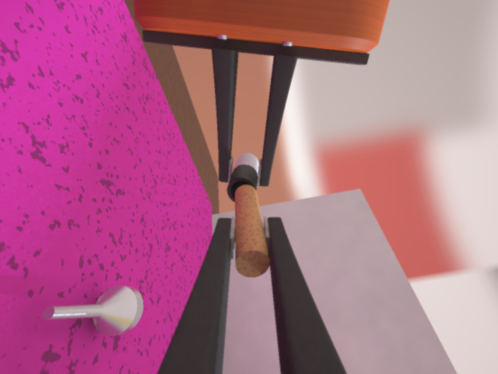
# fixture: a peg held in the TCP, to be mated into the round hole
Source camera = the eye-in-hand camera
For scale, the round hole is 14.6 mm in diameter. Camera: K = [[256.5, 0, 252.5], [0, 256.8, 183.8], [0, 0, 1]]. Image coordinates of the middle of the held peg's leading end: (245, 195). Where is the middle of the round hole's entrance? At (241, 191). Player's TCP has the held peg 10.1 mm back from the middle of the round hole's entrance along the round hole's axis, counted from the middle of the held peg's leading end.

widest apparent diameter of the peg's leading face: 22 px
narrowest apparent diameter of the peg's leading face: 20 px
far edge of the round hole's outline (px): (239, 201)
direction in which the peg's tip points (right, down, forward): [-0.07, -0.41, 0.91]
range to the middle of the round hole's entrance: 16.7 cm
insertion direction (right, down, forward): [0.05, -0.38, 0.92]
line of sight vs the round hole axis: 24°
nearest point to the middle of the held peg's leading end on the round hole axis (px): (240, 197)
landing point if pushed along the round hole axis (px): (247, 188)
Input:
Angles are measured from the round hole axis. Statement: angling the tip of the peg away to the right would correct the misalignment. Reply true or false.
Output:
true
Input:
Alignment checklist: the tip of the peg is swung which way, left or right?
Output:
left
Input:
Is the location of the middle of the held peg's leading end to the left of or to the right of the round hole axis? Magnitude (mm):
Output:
right, 3 mm
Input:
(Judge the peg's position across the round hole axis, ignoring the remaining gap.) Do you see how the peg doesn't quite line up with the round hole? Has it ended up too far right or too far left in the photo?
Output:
It's ended up too far right.
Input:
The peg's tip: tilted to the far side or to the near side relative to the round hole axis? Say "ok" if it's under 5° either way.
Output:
ok
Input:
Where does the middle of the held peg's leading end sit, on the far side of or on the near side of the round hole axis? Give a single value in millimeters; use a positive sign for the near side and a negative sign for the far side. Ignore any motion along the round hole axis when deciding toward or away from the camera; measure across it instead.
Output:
3
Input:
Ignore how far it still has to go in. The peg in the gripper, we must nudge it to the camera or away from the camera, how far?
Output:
Away from the camera, 3 mm.
